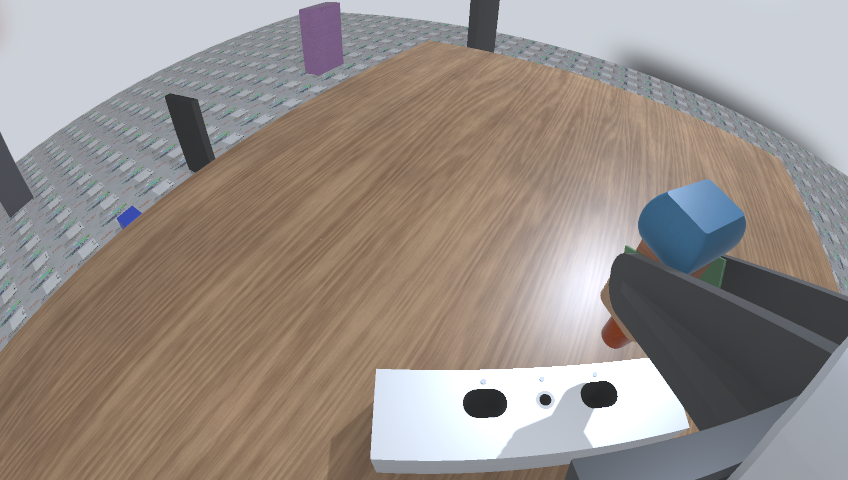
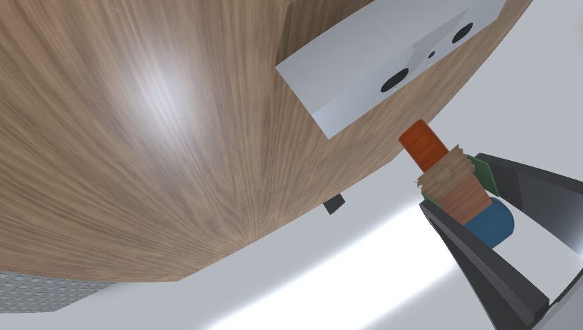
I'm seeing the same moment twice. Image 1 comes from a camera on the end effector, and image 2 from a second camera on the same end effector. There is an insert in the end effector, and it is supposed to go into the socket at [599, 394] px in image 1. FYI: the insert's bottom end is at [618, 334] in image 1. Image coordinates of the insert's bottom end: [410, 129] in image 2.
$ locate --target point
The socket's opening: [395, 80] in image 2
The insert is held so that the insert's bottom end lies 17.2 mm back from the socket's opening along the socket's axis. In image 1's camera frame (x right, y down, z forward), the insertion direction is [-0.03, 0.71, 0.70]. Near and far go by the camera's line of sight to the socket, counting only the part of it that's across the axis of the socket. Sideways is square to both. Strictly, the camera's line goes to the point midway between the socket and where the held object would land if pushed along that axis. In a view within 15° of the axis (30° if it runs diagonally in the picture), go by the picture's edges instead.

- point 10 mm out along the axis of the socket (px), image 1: [610, 382]
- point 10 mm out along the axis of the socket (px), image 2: [411, 98]
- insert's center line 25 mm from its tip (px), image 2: [445, 174]
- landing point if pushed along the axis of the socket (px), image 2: [386, 100]
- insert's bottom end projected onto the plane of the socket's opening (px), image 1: [599, 357]

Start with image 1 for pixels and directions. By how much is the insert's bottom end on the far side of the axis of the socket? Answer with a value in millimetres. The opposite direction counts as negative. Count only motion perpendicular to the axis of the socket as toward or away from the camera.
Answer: 12.4

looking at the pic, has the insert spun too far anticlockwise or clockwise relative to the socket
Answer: anticlockwise

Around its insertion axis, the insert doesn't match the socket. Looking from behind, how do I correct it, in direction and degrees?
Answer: Clockwise by 20°

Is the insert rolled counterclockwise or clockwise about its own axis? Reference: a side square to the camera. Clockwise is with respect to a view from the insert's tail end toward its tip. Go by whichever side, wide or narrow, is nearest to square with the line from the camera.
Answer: clockwise

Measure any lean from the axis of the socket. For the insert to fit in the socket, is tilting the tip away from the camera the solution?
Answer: No

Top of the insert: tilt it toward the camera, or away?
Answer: Away

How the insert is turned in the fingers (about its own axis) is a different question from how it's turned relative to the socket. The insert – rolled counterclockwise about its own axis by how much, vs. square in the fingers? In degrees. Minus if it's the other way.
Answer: 20

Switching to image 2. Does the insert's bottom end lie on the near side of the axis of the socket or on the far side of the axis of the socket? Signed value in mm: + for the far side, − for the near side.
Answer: 13.1

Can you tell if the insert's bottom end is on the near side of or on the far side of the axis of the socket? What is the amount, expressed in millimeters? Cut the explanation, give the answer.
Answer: 13.1 mm to the far side

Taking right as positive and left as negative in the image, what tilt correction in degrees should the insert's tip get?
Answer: 2°

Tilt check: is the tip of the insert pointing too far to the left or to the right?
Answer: left
